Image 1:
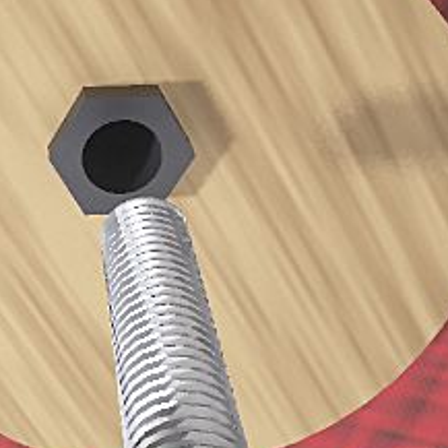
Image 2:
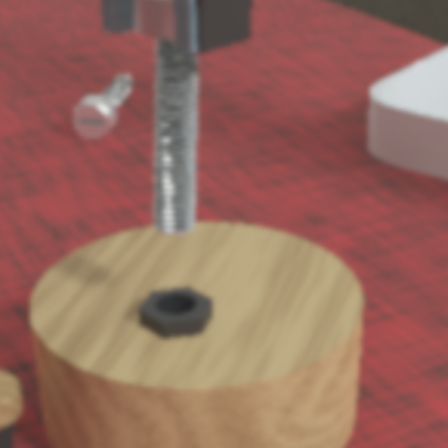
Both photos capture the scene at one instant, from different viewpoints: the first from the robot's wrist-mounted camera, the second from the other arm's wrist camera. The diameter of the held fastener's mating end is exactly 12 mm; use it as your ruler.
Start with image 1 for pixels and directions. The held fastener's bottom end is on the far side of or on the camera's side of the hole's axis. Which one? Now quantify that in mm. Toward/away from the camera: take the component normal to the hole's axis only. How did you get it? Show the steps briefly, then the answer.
Image 1: tip at (144, 233), hole at (121, 157)
Image 2: tip at (174, 227), hole at (175, 304)
Let g be the gap along the axis, d the offset away from image 1's camera, and s the offset to the right in image 1
s ≈ 0.6 mm
In image 1 it looks 10.7 mm out along the axis: 0.39 g + 0.92 d = 10.7
In image 2 it looks 21.7 mm out along the axis: 0.87 g + 0.4 d + 0.3 s = 21.7
Solving: g = 24.1 mm, d = 1.4 mm
Answer: far side, 1.4 mm
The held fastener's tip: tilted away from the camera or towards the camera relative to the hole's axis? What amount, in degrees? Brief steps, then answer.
If it were straight, the held fastener would be seen about 27° from end-on
It's seen about 30° from end-on
Its rear end leans 30 - 27 = 3° away from the camera, so its tip points towards the camera
Answer: towards, 3°
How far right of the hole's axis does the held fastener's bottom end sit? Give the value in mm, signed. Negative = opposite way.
+0.6
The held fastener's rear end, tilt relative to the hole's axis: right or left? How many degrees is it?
left, 1°
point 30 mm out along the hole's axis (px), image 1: (142, 245)
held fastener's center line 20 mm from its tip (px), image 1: (160, 317)
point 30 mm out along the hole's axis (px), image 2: (172, 211)
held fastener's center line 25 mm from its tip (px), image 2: (175, 144)
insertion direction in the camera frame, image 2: [0.04, 0.87, 0.50]
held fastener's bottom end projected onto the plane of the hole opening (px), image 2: (177, 301)
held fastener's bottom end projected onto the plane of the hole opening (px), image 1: (127, 164)
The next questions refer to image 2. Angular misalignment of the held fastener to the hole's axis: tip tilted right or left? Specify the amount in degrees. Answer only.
left, 3°
